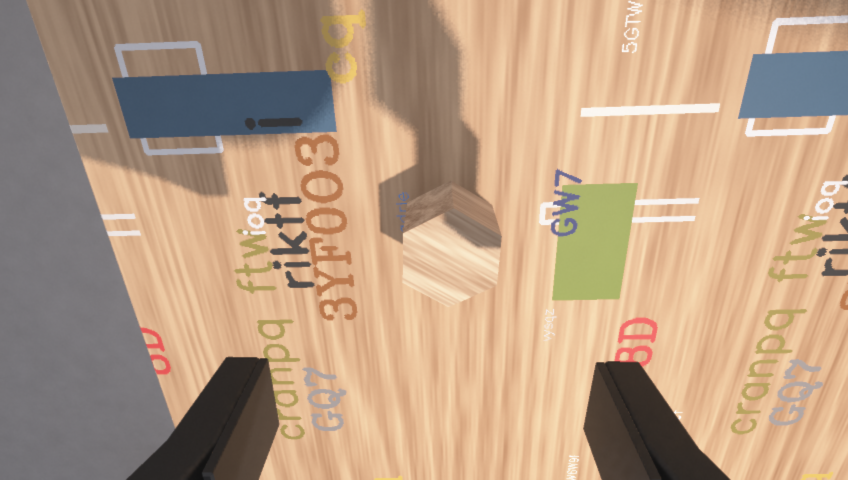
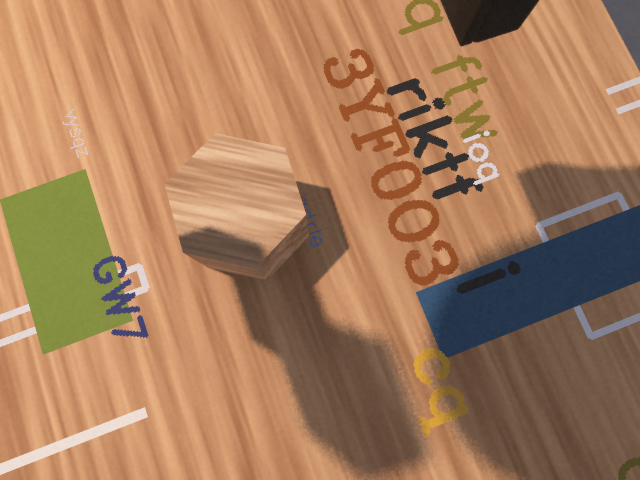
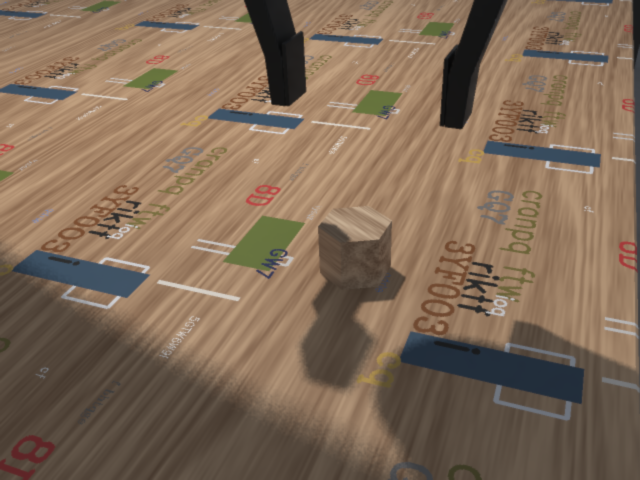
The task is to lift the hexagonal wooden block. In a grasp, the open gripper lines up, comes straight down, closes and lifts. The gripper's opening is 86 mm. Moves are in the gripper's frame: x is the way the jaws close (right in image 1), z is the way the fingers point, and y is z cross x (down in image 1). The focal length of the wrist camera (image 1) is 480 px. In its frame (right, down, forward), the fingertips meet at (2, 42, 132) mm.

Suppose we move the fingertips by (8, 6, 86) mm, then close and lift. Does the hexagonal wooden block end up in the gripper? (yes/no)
yes

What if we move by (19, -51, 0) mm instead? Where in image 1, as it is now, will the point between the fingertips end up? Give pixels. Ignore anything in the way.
(516, 225)
